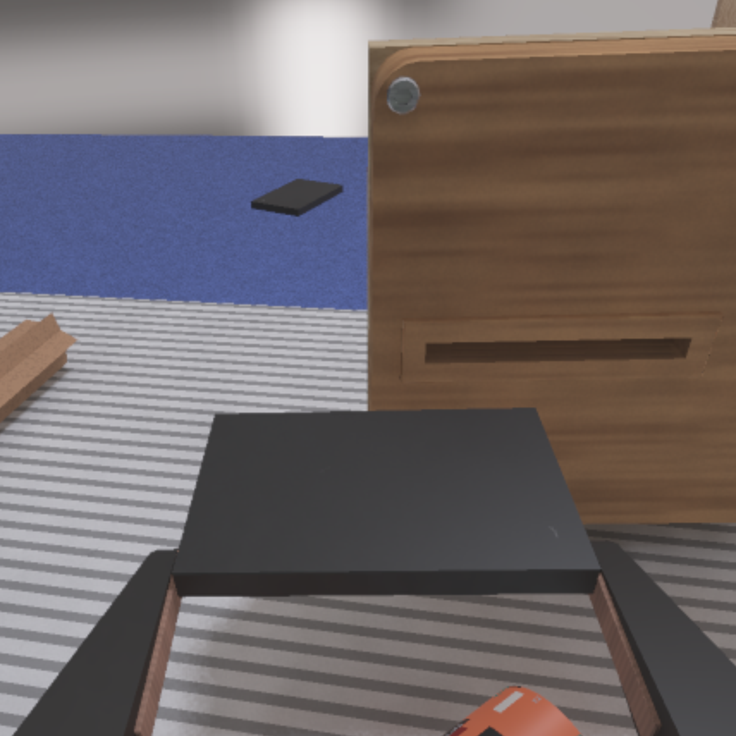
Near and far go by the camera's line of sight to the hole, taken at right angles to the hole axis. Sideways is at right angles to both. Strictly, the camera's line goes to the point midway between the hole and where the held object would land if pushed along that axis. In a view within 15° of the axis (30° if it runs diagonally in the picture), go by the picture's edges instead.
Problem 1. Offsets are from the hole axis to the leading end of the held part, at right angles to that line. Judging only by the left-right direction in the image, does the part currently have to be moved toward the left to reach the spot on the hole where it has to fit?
No
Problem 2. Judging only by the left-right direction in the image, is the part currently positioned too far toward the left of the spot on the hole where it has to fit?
Yes
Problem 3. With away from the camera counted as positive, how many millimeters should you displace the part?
18.6 mm
